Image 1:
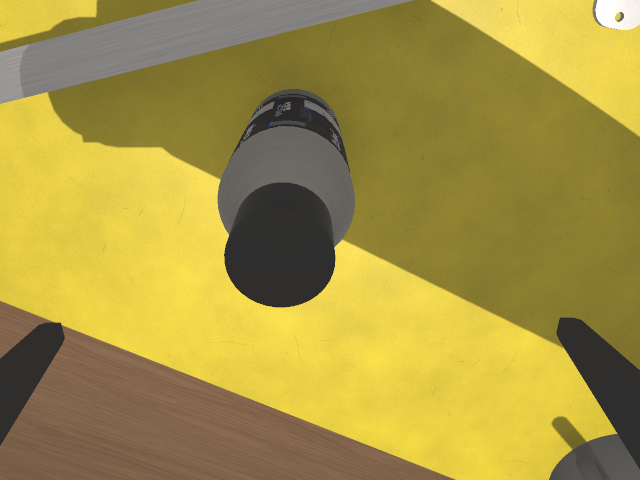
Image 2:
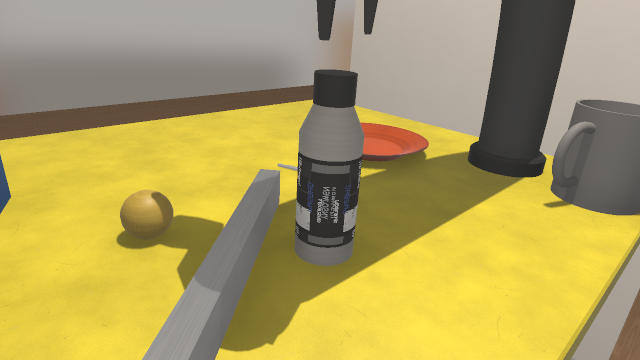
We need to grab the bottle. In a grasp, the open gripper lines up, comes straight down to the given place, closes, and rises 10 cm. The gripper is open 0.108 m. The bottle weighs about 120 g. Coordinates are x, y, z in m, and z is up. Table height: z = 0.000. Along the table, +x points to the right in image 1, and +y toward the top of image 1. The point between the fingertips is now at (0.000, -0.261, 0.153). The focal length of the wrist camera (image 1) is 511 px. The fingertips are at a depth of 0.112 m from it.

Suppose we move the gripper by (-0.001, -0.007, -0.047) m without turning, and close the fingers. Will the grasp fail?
Yes.

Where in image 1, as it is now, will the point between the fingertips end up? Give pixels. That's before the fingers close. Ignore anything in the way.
(308, 259)

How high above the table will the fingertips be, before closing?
0.107 m

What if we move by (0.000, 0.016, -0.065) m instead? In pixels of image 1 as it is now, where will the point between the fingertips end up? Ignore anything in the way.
(311, 170)

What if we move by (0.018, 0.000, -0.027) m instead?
(378, 267)

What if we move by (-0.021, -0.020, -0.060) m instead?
(248, 275)

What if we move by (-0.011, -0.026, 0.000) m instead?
(265, 418)

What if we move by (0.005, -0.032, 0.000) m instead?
(334, 437)

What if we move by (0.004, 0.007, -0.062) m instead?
(325, 198)

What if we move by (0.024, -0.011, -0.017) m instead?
(404, 323)
